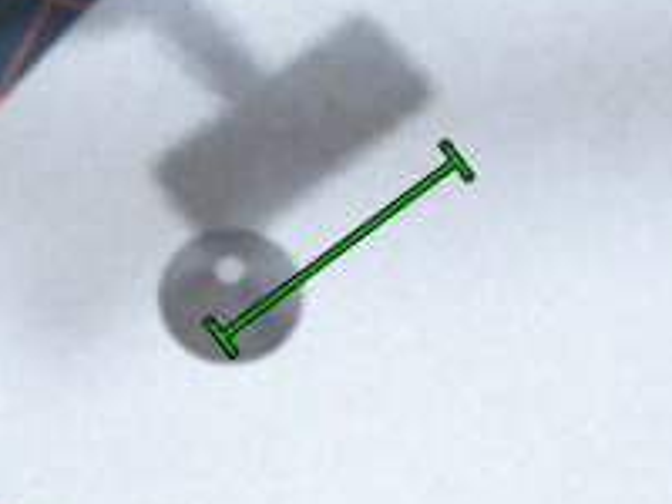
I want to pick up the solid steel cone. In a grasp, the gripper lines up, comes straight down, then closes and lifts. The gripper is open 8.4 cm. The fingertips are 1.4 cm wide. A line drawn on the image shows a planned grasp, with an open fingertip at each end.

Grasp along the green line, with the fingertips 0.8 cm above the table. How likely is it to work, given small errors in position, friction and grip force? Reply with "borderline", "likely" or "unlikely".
unlikely
